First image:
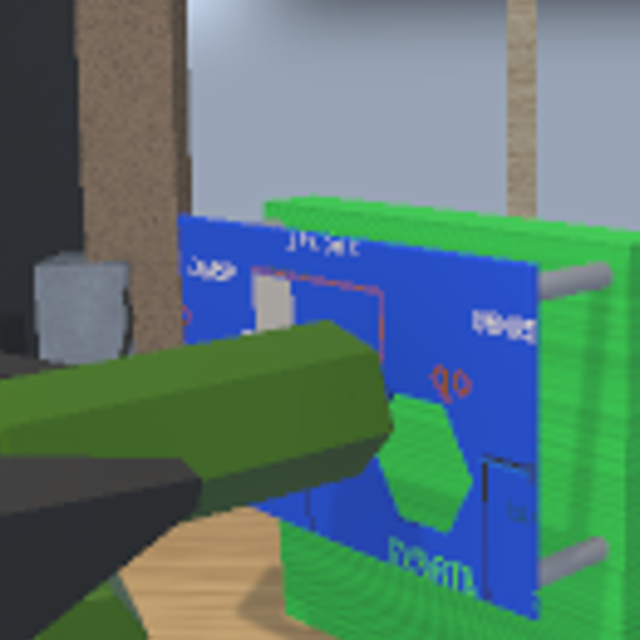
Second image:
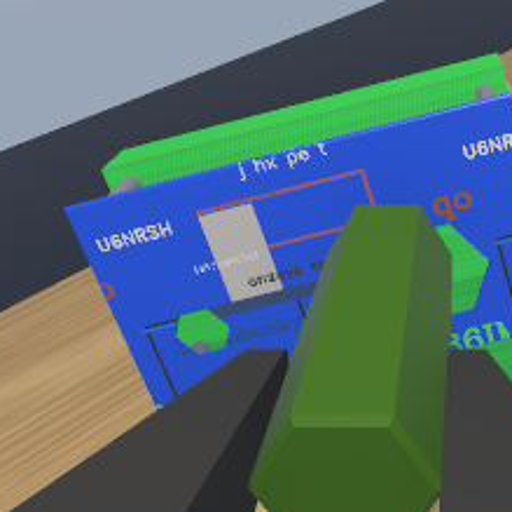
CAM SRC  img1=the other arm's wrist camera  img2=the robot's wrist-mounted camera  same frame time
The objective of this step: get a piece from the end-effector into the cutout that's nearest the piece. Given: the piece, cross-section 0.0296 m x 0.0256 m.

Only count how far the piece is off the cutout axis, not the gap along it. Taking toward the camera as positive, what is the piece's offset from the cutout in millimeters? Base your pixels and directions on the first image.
-1.2 mm
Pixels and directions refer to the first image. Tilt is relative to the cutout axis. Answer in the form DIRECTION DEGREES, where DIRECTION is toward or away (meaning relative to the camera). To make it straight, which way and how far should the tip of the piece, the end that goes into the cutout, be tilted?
away 2.6
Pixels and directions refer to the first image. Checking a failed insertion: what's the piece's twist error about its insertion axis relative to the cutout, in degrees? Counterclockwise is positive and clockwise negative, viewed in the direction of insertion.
-14.2°
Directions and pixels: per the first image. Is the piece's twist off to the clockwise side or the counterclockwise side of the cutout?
clockwise
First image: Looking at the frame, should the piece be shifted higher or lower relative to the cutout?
Lower
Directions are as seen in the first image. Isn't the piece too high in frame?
Yes
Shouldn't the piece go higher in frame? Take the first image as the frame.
No
